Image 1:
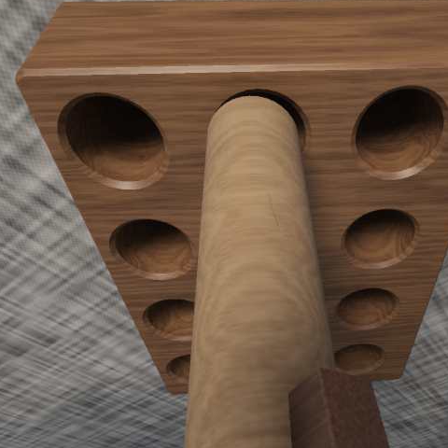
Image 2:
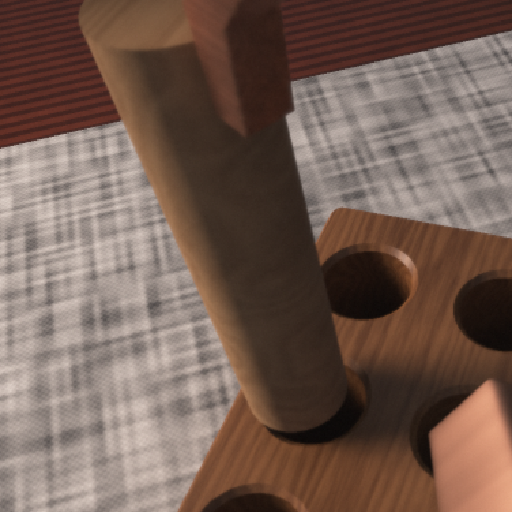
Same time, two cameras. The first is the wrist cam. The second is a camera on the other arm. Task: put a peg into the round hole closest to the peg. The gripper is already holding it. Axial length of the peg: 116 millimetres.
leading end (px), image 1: (253, 142)
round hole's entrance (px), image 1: (261, 141)
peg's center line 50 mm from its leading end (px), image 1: (258, 244)
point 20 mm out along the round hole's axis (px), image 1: (262, 176)
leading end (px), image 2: (297, 389)
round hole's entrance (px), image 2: (314, 396)
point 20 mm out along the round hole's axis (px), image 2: (303, 358)
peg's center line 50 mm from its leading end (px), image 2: (258, 272)
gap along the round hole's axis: 6 mm
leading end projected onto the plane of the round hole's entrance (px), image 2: (301, 400)
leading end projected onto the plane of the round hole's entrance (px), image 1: (253, 131)
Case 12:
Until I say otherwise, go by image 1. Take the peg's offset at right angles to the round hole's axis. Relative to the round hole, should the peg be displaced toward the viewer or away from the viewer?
Away from the viewer
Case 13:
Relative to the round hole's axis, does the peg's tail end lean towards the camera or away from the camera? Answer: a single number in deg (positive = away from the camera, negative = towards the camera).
-2
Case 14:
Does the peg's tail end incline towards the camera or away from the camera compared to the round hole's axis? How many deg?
towards, 2°
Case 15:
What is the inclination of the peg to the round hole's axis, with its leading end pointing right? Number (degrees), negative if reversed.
-1
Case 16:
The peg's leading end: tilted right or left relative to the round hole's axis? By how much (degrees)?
left, 1°
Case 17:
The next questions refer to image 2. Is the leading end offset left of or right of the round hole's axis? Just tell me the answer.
left
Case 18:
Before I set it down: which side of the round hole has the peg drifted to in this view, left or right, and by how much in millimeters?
Left, 4 millimeters
